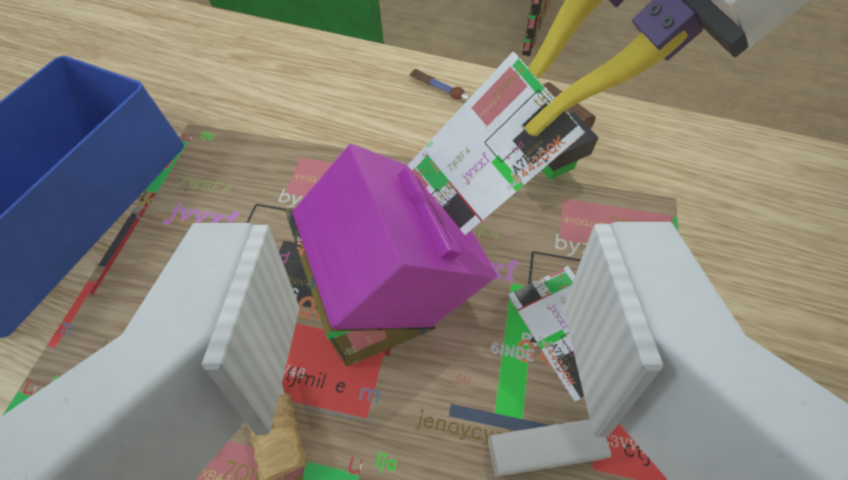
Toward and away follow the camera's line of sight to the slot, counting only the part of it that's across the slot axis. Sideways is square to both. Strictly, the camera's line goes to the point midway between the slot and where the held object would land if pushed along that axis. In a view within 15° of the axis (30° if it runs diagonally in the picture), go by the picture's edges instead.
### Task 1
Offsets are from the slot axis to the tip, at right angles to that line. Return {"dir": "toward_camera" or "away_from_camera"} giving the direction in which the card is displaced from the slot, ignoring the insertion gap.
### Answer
{"dir": "toward_camera"}
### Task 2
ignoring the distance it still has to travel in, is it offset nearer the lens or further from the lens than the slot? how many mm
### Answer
nearer the lens, 6.2 mm
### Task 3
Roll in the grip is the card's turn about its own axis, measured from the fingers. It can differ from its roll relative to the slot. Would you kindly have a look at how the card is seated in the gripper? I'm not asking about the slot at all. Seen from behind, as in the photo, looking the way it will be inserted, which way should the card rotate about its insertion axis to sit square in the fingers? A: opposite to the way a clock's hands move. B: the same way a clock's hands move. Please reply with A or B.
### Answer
B
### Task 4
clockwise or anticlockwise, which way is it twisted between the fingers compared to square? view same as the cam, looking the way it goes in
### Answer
anticlockwise
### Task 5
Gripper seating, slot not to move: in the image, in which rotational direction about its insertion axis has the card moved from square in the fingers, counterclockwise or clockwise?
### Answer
Counterclockwise
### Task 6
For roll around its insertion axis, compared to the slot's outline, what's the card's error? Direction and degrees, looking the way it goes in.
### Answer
Counterclockwise 25.5°
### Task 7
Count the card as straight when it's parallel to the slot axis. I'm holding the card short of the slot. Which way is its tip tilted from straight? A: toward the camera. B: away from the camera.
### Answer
B
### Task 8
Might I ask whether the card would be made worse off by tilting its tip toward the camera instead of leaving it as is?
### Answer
No
